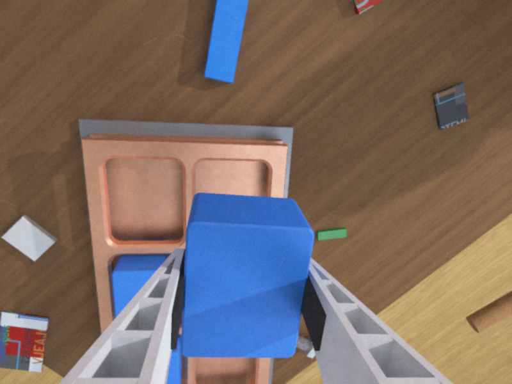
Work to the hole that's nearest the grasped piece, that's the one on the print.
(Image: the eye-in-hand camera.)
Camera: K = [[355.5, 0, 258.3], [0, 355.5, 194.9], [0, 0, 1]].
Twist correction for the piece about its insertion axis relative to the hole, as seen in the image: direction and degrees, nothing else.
counterclockwise 3°
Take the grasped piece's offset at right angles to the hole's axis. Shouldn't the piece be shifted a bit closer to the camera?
No
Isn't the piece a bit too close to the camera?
Yes
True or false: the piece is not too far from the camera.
True
